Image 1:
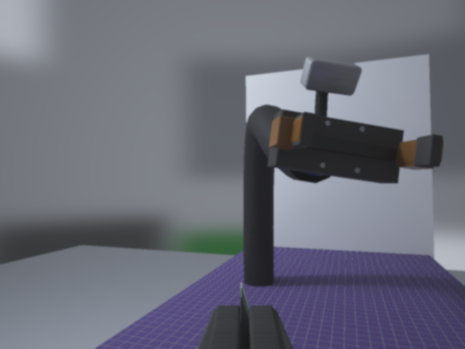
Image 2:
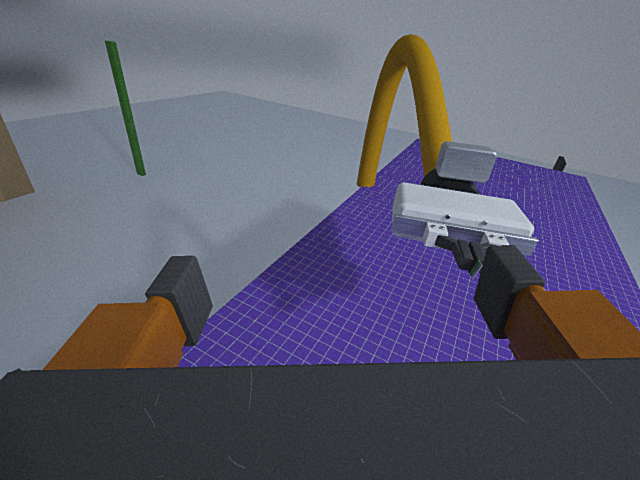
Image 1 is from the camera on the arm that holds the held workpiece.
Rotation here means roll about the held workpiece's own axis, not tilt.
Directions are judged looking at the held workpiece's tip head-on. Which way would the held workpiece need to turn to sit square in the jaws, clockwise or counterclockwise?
Counterclockwise
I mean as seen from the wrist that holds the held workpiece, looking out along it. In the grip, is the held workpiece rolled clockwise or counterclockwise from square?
Counterclockwise
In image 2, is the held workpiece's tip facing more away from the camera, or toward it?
Toward
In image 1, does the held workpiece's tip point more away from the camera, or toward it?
Away
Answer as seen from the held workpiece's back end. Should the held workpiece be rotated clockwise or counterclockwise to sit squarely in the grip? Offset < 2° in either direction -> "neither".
Clockwise
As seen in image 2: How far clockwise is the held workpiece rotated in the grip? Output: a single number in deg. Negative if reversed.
+15
